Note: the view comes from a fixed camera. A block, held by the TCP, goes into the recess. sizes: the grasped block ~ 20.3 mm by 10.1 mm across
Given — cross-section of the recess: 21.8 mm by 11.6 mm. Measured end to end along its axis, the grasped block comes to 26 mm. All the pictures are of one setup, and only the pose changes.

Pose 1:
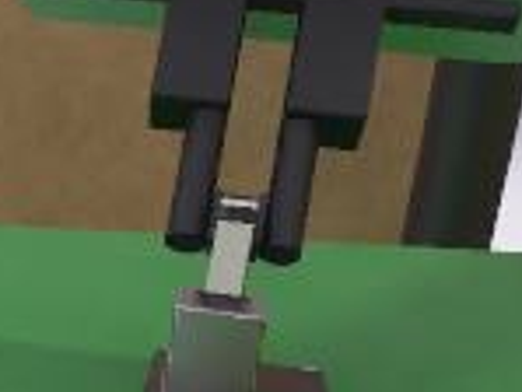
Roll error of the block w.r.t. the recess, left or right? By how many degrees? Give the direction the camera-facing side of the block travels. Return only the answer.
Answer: 0°
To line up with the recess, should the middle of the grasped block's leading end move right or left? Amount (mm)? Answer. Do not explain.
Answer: 0.0 mm
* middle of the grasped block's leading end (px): [223, 292]
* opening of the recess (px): [222, 301]
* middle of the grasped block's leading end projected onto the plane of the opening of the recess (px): [222, 301]
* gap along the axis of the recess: 2.4 mm

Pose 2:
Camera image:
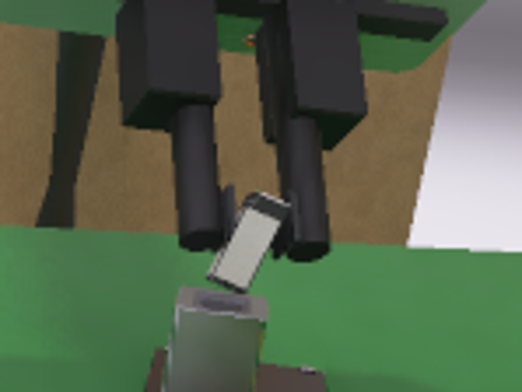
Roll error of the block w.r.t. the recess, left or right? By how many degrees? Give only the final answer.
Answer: right, 4°
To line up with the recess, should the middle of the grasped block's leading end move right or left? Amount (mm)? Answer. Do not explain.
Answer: 0.0 mm
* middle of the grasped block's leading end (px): [224, 287]
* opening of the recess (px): [222, 301]
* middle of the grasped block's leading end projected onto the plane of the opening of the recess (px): [221, 305]
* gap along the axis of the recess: 5.3 mm

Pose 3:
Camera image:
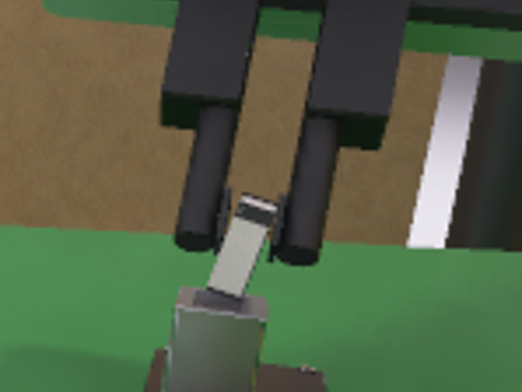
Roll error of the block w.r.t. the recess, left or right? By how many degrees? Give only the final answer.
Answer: left, 2°
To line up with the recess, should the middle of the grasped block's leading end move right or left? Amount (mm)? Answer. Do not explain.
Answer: left, 0.2 mm
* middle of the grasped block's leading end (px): [224, 291]
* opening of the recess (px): [222, 301]
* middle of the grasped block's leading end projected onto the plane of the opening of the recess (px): [222, 304]
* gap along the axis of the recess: 3.7 mm

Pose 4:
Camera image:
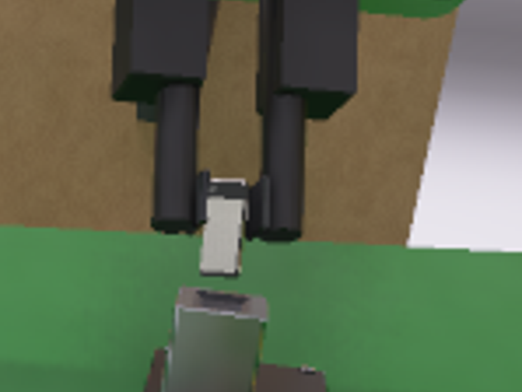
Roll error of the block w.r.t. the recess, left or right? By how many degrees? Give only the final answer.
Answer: left, 3°
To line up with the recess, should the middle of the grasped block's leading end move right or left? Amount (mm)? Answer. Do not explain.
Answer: right, 1.9 mm
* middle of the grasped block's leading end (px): [219, 276]
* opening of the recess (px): [222, 301]
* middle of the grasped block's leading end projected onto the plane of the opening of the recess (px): [215, 300]
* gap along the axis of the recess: 6.9 mm

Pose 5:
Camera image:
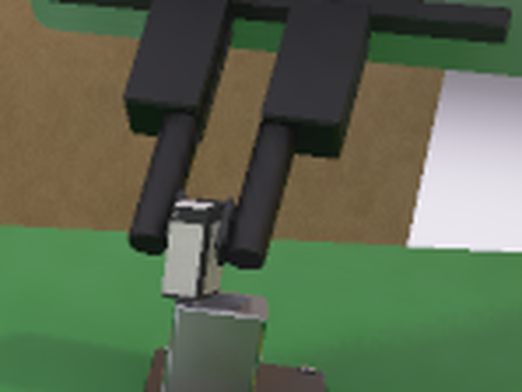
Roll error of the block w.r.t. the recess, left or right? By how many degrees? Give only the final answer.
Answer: left, 17°
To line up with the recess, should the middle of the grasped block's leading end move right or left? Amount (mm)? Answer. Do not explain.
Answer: right, 8.9 mm
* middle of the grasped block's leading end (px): [190, 295]
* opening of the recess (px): [222, 301]
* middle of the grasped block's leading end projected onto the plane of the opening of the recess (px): [190, 296]
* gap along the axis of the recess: 0.4 mm
